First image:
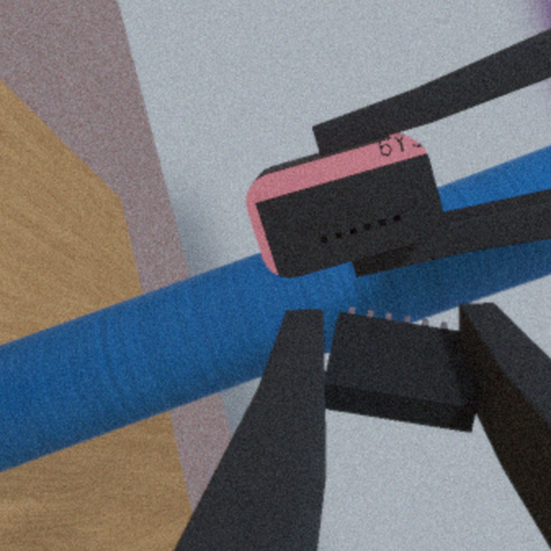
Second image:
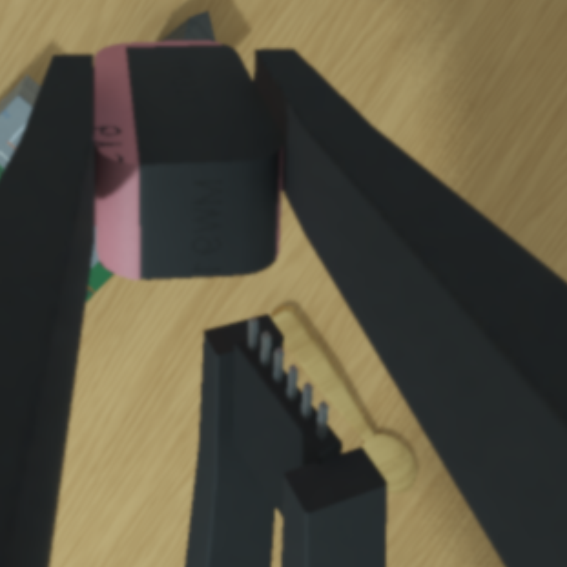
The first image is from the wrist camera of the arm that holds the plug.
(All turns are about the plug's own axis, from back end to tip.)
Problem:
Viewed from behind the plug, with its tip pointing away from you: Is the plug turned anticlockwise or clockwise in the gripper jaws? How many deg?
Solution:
9° clockwise

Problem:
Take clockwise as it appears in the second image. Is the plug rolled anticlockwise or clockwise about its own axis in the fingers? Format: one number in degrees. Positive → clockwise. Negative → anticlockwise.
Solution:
-9

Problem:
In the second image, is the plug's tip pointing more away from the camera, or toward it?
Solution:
Toward
